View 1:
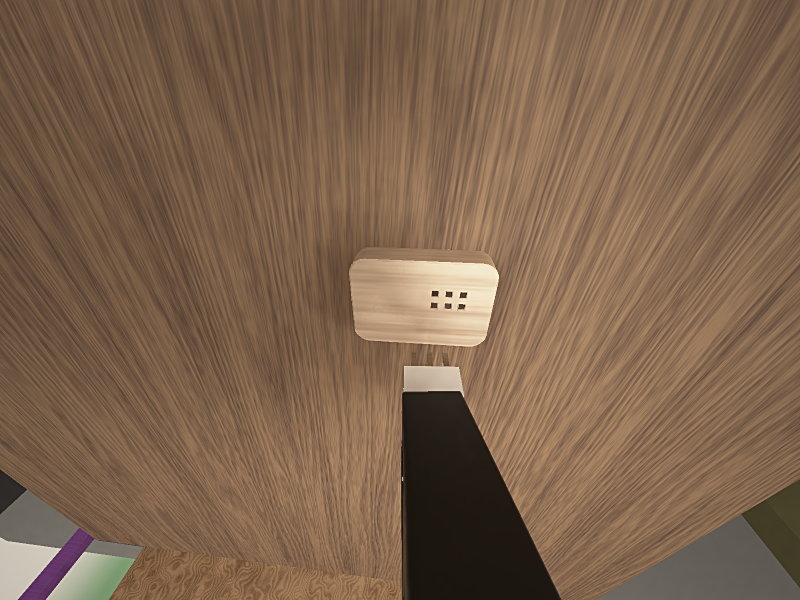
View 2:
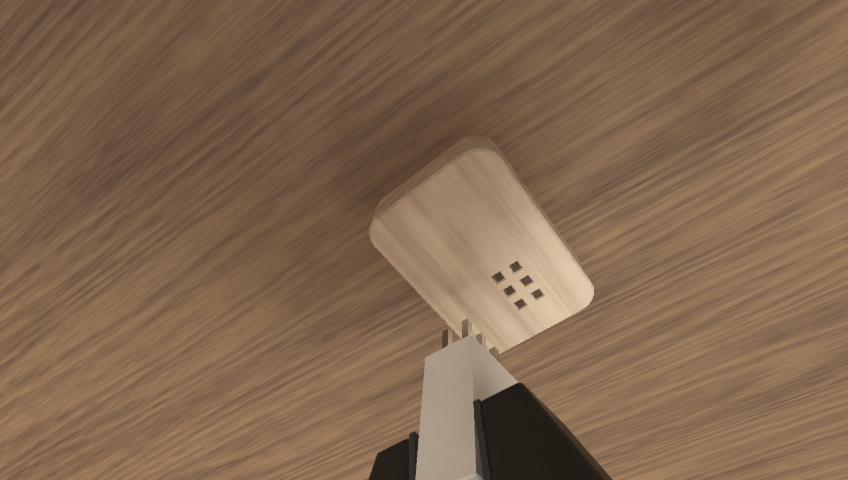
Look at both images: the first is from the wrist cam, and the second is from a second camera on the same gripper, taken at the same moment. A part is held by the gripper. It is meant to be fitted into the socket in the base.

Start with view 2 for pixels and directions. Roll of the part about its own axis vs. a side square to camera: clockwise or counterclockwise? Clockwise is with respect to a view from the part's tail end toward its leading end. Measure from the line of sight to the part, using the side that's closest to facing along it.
Counterclockwise
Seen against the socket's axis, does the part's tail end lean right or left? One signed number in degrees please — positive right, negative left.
-2
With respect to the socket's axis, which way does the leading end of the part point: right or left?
Right
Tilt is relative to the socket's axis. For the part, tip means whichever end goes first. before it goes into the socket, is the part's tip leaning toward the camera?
yes
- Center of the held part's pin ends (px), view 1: (428, 359)
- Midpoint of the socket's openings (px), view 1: (448, 300)
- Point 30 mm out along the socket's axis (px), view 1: (455, 359)
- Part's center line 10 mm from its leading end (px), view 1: (430, 384)
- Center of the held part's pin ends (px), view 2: (470, 340)
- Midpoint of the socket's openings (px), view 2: (518, 286)
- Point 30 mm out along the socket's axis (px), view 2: (540, 373)
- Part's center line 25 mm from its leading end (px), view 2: (474, 450)
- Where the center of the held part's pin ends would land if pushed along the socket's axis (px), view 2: (467, 290)
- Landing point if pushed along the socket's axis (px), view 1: (428, 323)
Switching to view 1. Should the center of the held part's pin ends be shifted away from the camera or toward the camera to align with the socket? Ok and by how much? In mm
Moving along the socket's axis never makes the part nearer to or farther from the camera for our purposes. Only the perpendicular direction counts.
Toward, 10.2 mm
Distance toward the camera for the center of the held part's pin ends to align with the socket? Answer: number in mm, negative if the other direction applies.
10.2
